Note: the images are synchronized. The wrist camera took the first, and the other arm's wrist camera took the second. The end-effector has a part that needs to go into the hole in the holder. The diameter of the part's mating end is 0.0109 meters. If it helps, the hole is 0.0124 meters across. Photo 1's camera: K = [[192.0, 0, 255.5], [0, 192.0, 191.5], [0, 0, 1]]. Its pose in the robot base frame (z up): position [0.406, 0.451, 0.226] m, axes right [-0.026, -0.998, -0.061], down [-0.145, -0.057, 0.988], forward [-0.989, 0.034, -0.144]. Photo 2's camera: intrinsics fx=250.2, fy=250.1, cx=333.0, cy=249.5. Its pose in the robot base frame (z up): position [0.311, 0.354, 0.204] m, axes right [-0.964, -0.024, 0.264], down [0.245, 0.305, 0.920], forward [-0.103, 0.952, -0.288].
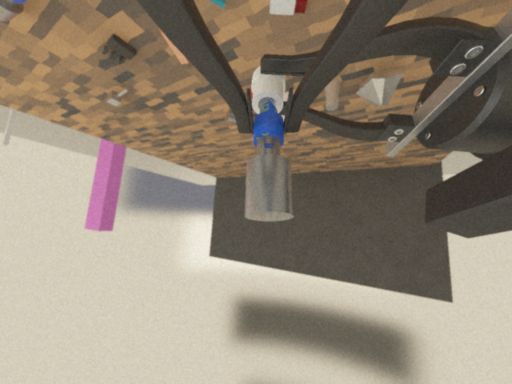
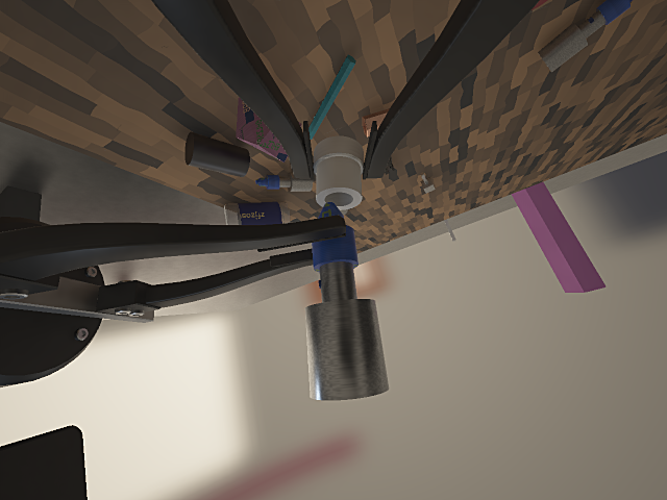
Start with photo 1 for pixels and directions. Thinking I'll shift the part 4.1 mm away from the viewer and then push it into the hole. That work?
No. Tilt the part's tail end 2.8 degrees to the left and 5.6 degrees toward the viewer, pivoting on its tip. Then make that move, and slide it straight in.
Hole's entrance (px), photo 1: [267, 105]
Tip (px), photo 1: [268, 103]
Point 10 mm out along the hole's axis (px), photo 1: [266, 117]
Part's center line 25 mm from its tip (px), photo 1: [268, 138]
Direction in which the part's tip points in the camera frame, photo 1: [0.02, -0.95, 0.31]
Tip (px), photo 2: [329, 204]
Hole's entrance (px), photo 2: [338, 199]
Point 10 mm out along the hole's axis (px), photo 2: [339, 220]
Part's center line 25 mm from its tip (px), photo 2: [335, 260]
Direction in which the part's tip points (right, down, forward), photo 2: [-0.10, -0.93, 0.35]
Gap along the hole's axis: 2.8 mm
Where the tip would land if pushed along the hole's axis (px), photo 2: [329, 199]
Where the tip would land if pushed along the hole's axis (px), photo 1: [268, 99]
